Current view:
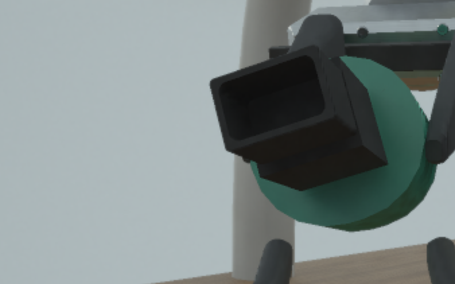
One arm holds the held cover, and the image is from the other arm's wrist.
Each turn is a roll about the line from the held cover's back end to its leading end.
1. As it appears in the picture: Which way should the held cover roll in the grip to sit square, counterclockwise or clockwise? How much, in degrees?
Clockwise, 17°
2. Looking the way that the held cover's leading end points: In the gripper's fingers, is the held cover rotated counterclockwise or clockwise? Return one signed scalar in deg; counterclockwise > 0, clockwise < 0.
-17
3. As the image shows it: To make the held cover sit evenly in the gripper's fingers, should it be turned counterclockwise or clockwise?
Clockwise
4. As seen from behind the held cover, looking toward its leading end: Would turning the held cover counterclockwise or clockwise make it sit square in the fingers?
Counterclockwise
